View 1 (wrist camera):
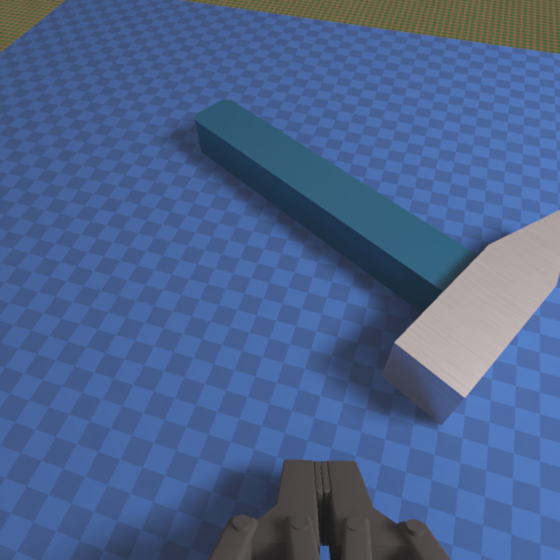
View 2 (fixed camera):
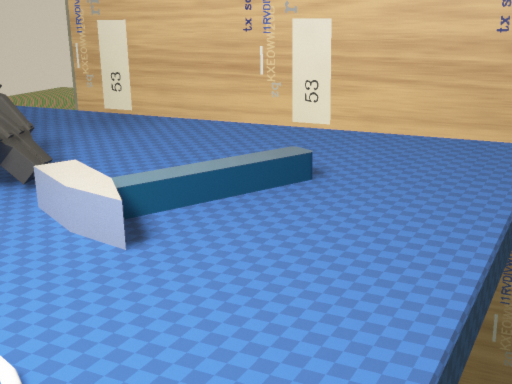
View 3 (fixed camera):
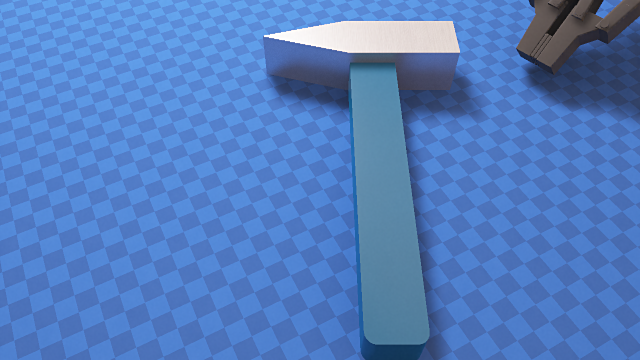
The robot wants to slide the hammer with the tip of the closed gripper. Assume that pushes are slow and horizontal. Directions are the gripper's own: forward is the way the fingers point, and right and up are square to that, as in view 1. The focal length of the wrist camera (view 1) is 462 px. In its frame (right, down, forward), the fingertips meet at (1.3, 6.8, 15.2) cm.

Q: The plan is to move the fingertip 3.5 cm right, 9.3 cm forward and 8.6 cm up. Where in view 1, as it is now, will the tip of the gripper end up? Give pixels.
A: (385, 207)

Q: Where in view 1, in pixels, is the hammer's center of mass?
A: (466, 298)

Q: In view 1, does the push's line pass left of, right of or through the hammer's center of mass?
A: Left of it

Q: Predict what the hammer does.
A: It slides, and turns clockwise by about 40° (seen from above).
